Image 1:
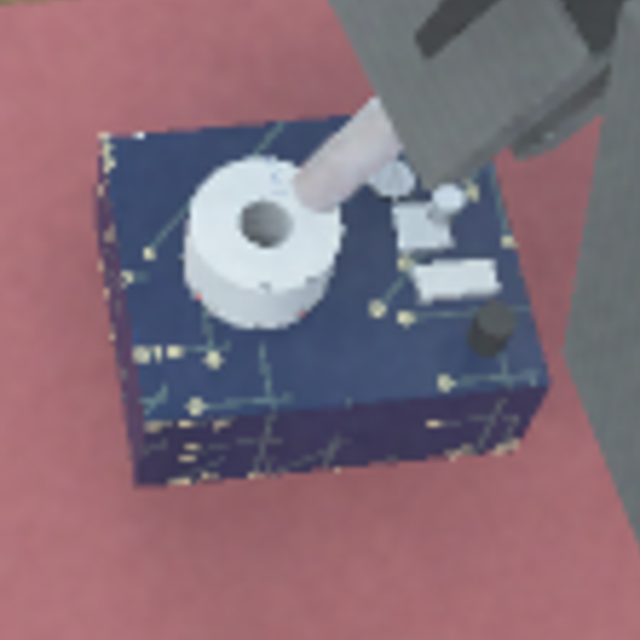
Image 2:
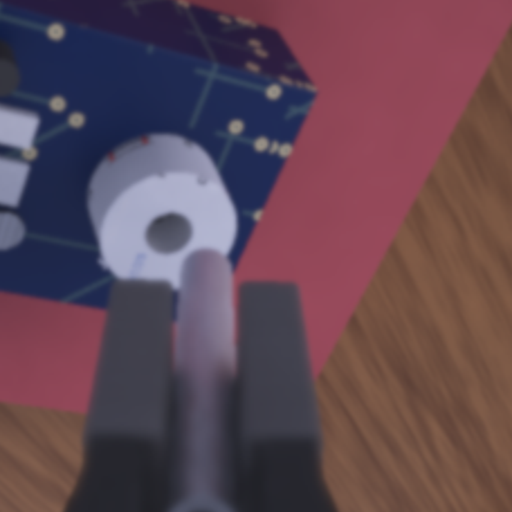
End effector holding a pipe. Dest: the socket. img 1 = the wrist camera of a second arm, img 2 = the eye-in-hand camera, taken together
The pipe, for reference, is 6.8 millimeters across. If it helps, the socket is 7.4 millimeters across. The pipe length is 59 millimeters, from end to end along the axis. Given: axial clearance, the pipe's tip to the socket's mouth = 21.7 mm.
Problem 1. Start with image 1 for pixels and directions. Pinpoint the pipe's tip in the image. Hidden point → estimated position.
[316, 188]

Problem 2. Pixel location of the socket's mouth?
[265, 223]

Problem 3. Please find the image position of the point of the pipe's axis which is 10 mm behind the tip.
[354, 155]

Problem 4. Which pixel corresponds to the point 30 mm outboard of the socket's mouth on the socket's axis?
[294, 103]

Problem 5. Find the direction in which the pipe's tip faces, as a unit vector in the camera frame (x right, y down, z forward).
[-0.33, 0.39, 0.86]

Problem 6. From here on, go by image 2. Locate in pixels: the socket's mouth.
[169, 233]

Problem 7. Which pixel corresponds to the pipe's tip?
[206, 272]

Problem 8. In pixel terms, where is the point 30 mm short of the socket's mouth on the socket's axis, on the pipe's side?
[217, 358]

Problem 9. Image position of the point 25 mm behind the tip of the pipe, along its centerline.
[204, 357]

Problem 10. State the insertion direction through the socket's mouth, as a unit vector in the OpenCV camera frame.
[-0.23, -0.66, 0.72]

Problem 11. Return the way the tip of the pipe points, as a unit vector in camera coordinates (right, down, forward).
[0.01, -0.49, 0.87]

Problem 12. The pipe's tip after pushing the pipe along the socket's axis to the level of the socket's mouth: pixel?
[170, 186]

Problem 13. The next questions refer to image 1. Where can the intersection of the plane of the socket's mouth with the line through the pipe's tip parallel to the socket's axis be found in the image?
[294, 270]

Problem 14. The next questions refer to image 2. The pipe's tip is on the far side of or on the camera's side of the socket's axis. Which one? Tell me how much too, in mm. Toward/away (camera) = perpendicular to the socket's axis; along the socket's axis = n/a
7.5 mm to the camera's side

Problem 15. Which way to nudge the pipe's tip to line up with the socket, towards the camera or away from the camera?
Away

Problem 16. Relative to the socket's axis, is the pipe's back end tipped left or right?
Left

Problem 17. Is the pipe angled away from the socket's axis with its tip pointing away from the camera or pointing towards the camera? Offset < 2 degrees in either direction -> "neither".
Away

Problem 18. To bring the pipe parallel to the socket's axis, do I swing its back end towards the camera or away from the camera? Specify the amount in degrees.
17 degrees away

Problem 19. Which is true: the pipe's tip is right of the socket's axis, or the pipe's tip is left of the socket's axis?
Right

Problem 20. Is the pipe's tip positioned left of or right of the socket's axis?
Right

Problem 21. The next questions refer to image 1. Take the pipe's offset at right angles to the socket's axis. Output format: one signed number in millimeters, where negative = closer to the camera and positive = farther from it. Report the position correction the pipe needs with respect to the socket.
6.0

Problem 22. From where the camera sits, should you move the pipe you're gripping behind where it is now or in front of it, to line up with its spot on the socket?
Behind

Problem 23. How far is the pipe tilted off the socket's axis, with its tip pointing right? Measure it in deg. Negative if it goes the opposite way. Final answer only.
-19
